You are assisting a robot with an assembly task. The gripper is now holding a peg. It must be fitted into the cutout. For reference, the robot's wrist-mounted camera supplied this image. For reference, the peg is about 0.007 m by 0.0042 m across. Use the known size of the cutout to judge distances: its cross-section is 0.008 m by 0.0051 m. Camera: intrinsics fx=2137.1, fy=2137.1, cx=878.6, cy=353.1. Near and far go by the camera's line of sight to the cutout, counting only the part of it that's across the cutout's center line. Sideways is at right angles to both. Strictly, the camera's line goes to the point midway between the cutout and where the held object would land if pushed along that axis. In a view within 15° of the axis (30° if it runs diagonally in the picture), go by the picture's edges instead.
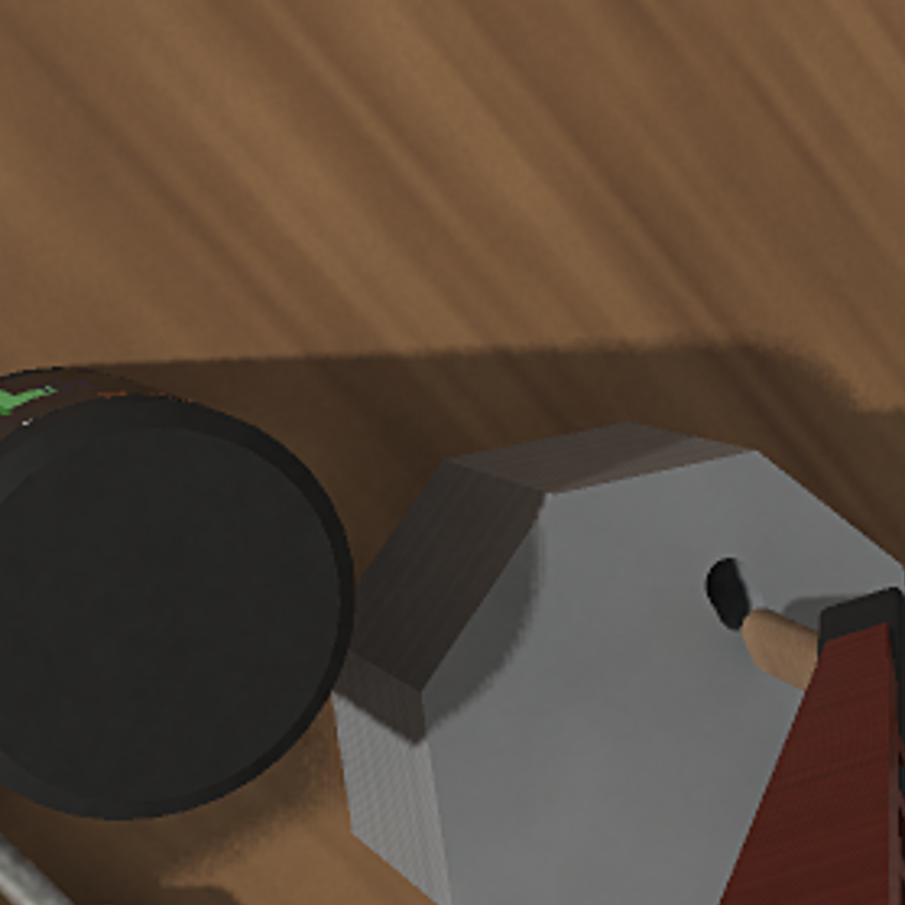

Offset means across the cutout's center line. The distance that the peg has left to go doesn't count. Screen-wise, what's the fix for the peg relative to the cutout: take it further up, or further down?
Take it further up on the screen.
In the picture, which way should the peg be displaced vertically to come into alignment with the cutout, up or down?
Up
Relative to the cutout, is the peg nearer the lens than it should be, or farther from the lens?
Farther
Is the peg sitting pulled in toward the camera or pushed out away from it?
Pushed out away from the camera, 3.3 mm.
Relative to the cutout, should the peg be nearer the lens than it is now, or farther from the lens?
Nearer
